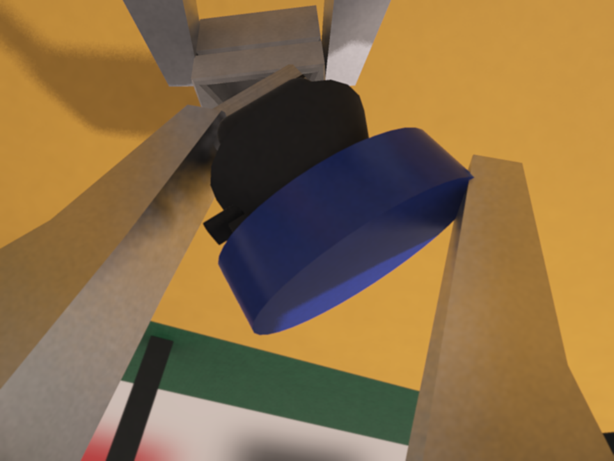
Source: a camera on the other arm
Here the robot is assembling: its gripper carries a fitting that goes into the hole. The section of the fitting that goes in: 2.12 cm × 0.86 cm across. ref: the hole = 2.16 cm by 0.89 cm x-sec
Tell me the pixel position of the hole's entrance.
[263, 99]
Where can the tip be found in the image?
[250, 106]
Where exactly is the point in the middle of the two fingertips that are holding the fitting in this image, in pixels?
[339, 152]
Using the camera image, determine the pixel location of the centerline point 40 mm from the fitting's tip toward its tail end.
[365, 251]
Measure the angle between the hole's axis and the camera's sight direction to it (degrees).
38°
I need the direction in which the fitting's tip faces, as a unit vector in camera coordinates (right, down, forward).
[-0.50, -0.70, 0.51]
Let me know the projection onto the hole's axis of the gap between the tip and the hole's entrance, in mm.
4.3 mm
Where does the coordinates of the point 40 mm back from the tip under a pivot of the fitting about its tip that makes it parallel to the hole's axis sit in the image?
[247, 286]
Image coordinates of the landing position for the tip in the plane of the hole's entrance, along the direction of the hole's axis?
[251, 92]
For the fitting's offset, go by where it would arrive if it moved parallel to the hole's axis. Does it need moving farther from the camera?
Yes.
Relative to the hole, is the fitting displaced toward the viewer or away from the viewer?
Toward the viewer
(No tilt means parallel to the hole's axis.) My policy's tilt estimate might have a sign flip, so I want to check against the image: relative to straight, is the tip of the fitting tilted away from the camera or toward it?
The tip is tilted away from the camera.
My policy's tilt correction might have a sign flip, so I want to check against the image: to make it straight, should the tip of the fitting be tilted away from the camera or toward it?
The tip should be tilted toward the camera.
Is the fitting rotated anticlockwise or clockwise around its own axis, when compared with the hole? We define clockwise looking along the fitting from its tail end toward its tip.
anticlockwise
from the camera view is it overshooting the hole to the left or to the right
to the left
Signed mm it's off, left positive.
2.5 mm
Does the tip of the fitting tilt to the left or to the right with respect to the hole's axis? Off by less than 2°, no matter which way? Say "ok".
left
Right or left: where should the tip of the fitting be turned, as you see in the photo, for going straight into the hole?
right
